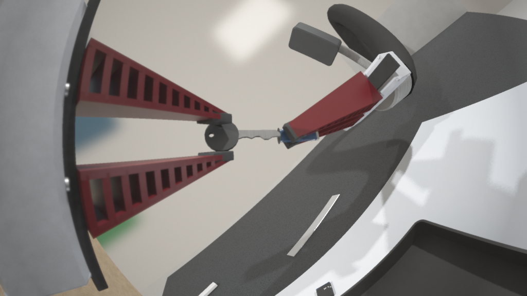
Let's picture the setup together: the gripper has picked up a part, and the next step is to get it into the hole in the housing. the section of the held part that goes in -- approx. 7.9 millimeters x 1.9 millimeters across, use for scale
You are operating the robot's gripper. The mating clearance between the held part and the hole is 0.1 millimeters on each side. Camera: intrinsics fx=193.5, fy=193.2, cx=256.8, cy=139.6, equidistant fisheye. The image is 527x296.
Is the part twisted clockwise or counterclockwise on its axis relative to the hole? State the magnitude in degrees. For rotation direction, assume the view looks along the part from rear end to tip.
Can't tell exactly from this view: somewhere between 18° clockwise and 29° counterclockwise. A closer look or another angle would help.

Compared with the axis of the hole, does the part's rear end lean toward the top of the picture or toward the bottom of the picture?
Up

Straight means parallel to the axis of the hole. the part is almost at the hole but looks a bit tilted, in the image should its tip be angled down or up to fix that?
its tip should be angled up.

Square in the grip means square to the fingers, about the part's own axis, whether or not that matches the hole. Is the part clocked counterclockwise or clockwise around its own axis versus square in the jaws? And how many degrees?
Unclear from this view: probably between 2° clockwise and 45° counterclockwise. I'd look again from closer, or from another side.

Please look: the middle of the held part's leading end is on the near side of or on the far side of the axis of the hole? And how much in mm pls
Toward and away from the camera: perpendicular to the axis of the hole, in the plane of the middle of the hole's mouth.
Can't tell exactly from this view: probably between 16.0 mm to the near side and 0.0 mm. A closer look or another angle would help.

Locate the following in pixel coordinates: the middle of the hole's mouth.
(278, 135)

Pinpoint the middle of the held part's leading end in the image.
(279, 134)

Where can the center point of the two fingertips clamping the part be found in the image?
(224, 137)

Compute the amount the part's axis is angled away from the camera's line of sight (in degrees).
75

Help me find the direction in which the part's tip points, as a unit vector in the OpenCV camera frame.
[0.99, -0.01, 0.14]

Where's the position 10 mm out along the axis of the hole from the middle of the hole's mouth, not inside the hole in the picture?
(266, 136)

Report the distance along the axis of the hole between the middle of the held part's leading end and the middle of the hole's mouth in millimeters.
1.2 mm

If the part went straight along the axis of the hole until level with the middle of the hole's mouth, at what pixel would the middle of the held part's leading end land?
(281, 134)

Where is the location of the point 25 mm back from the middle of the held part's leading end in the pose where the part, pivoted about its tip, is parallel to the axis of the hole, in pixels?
(248, 136)
